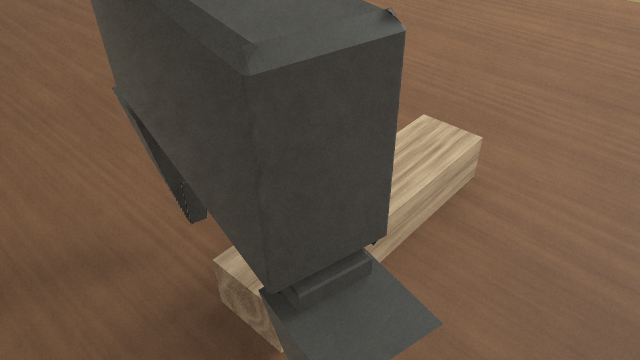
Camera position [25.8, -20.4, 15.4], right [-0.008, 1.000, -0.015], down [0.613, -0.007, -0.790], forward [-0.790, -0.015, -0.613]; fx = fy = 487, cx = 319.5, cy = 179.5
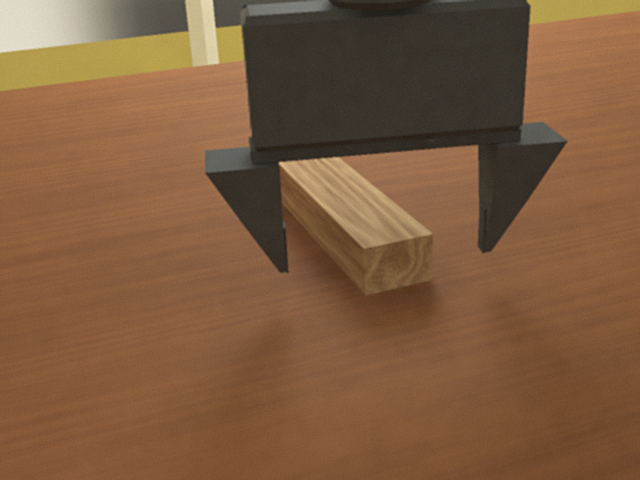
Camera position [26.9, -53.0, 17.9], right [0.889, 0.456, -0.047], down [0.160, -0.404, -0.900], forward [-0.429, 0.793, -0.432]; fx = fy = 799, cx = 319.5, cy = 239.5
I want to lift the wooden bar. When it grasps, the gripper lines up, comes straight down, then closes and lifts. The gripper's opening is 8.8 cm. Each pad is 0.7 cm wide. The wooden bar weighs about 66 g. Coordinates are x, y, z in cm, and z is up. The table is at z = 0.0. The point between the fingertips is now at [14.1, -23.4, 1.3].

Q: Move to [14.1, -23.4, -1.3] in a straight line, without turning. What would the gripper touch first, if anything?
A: The table
